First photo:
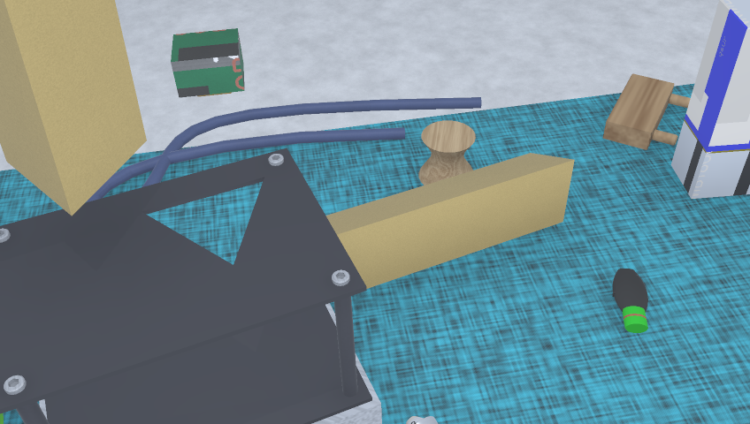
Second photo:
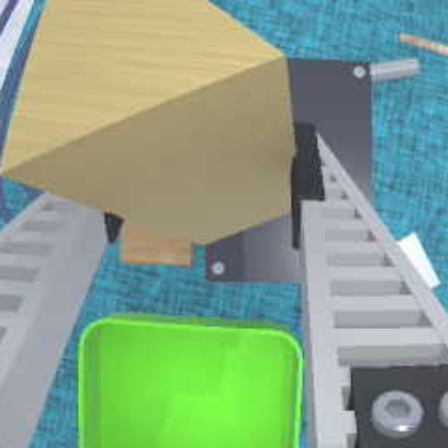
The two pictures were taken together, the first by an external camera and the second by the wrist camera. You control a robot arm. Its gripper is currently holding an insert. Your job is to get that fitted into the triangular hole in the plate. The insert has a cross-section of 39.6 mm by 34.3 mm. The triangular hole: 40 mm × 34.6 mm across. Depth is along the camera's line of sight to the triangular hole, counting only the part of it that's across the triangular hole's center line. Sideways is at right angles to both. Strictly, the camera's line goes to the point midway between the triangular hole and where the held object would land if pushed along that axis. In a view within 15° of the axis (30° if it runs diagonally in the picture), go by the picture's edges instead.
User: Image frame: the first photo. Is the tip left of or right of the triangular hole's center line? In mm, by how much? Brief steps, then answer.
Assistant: Tip at (76, 170), triangular hole at (213, 215)
Gap along the axis ≈ 23.4 mm
Pushed straight in, it lands at (98, 230)
Its miss has a component of 114.7 px left
Scale that way ≈ 3.4 px/mm
Offset = 114.7 / 3.4 = 33.7 mm
Final answer: Left, 33.7 mm
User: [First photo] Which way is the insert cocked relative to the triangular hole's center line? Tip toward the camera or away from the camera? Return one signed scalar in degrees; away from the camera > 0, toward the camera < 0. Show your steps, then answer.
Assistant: Tip at (76, 170)
30 mm back along its center line: (47, 73)
If it were straight, that would be at (42, 79)
The difference has a component of 5.9 px away from the camera
At about 1.91 px/mm, that's 5.9 / 1.91 = 3.1 mm
Its back end leans asin(3.1 / 30) = 6° that way, so its tip points toward the camera
Final answer: -6
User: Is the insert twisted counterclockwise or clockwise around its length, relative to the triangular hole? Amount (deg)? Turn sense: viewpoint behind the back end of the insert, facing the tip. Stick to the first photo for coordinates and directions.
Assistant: Clockwise, 8°
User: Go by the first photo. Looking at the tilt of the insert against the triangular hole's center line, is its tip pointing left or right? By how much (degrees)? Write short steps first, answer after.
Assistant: Tip at (76, 170)
30 mm back along its center line: (47, 73)
If it were straight, that would be at (42, 79)
The difference has a component of 5.5 px right
At about 4.12 px/mm, that's 5.5 / 4.12 = 1.3 mm
Its back end leans asin(1.3 / 30) = 2° that way, so its tip points left
Final answer: Left, 2°
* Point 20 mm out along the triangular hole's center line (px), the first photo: (201, 165)
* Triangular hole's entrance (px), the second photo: (264, 126)
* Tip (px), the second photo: (241, 198)
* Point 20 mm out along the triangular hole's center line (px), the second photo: (265, 114)
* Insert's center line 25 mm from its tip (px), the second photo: (232, 187)
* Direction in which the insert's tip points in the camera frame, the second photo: [0.05, 0.17, 0.98]
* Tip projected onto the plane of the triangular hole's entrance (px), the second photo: (242, 203)
